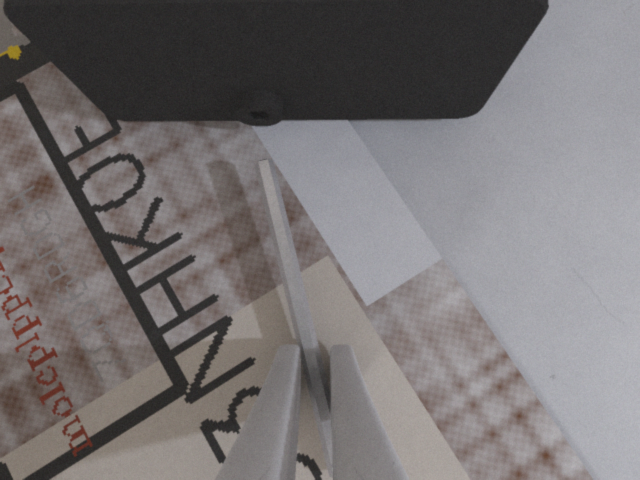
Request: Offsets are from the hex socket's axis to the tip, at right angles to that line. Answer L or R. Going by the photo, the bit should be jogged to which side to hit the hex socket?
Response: L
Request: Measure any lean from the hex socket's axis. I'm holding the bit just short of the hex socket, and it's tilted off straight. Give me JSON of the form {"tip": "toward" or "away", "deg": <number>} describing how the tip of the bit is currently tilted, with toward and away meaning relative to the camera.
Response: {"tip": "toward", "deg": 3}
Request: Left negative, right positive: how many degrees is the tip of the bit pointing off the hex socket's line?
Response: -14°
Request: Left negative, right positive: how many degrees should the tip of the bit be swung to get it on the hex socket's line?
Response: 14°
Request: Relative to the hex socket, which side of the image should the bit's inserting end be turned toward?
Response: Right
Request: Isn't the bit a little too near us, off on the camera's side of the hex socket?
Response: No
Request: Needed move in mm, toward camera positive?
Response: 3 mm
